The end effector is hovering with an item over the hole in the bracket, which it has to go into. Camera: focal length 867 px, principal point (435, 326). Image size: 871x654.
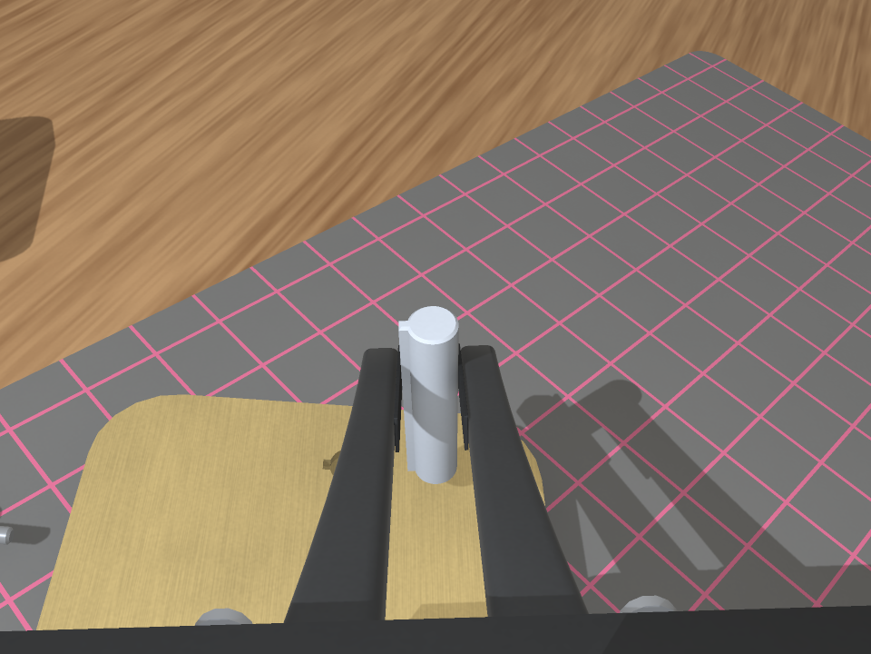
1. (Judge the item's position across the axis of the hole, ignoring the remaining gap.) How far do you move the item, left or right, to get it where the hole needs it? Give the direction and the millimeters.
18 mm left
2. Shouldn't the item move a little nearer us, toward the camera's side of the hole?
No
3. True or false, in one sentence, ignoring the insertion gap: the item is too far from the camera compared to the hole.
False, it is not too far from the camera.
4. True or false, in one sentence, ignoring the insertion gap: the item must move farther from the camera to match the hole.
True, it must move farther from the camera.
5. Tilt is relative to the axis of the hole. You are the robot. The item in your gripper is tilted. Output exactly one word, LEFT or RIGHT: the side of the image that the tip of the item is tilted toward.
RIGHT
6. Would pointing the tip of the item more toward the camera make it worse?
No
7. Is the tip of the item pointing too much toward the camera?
No
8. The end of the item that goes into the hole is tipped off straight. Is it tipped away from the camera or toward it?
away
